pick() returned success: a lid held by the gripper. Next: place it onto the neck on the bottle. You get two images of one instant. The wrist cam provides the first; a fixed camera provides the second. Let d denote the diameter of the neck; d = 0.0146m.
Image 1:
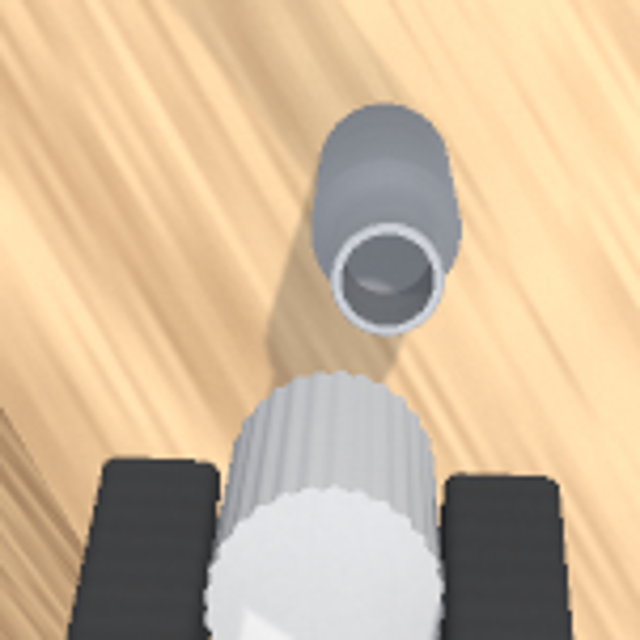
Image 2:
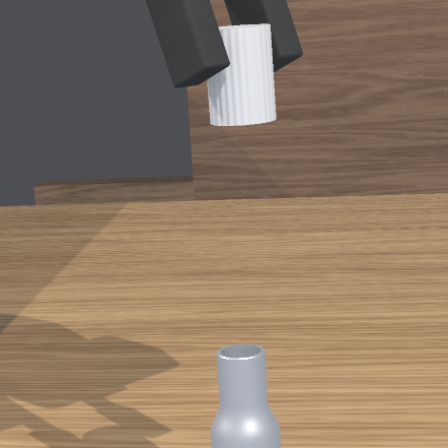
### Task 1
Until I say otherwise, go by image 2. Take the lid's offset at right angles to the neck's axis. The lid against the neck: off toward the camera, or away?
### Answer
away
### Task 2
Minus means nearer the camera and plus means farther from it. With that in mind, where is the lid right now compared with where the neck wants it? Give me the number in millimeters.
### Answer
+4 mm
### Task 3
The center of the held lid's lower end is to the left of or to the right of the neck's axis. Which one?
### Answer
Right
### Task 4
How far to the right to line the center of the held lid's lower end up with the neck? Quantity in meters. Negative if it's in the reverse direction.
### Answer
-0.004
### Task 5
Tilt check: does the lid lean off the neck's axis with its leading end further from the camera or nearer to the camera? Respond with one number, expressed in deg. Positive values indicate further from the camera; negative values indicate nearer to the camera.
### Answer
-1
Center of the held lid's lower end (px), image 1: (332, 471)
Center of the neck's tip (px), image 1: (387, 280)
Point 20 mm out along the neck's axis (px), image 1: (389, 326)
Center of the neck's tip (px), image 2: (240, 351)
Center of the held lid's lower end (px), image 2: (243, 121)
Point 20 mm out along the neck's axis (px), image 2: (237, 286)
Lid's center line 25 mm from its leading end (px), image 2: (236, 30)
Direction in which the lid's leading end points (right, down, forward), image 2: [0.07, 0.95, 0.32]
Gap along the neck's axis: 0.067 m
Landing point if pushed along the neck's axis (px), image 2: (255, 346)
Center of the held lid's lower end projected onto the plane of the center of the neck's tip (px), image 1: (343, 275)
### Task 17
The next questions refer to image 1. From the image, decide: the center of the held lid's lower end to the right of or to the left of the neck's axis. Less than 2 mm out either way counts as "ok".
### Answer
Left
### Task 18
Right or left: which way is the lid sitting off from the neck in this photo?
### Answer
left
